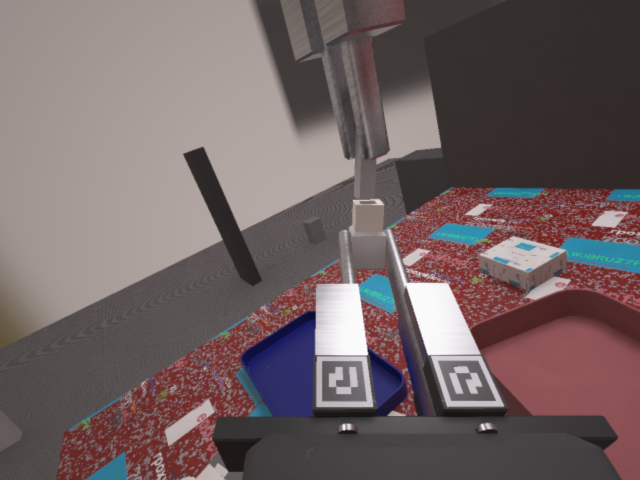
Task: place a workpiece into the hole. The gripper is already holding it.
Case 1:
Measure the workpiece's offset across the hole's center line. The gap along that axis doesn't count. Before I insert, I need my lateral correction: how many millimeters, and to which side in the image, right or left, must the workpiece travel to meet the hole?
2.0 mm, right
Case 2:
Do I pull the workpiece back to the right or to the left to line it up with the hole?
right
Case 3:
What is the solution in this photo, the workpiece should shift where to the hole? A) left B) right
B
